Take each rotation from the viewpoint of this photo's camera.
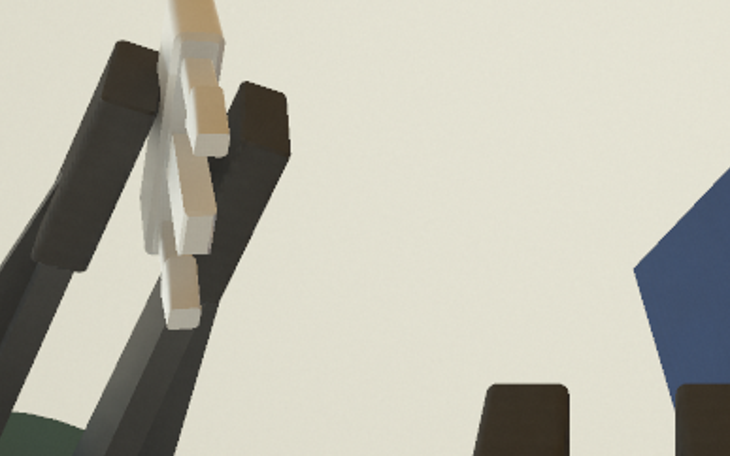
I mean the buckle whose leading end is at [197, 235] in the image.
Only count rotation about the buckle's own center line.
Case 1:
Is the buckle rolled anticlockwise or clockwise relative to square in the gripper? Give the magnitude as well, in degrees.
14° anticlockwise
